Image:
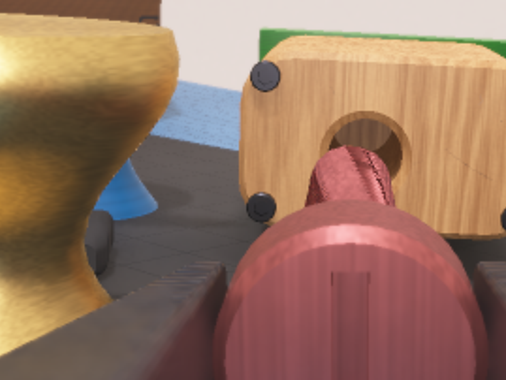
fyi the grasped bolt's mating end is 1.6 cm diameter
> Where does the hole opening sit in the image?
(365,157)

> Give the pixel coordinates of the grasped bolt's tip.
(349,185)

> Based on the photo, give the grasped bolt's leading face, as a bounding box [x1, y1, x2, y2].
[312, 148, 387, 221]

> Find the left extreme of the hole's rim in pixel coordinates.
(327,157)

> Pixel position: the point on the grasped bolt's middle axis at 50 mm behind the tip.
(350,248)

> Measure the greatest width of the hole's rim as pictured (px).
75 px

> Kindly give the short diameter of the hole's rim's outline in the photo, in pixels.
74 px

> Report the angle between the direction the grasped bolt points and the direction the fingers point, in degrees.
1°

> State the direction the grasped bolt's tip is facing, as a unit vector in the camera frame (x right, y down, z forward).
[0.00, -0.28, 0.96]

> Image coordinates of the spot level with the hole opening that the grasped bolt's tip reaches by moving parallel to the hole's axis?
(349,157)

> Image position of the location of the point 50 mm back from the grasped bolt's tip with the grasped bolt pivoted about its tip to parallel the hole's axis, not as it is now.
(350,243)

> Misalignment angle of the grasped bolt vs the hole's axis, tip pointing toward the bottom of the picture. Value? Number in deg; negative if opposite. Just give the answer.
-1
